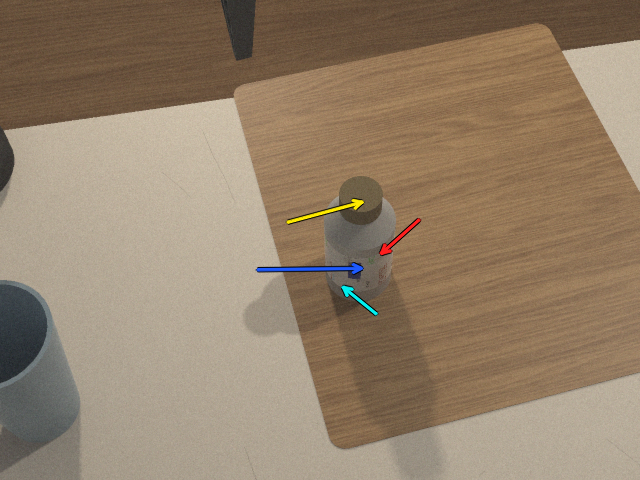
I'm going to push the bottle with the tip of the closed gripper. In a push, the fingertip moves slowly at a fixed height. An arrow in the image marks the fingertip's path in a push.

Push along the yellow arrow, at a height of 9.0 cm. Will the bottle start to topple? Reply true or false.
true
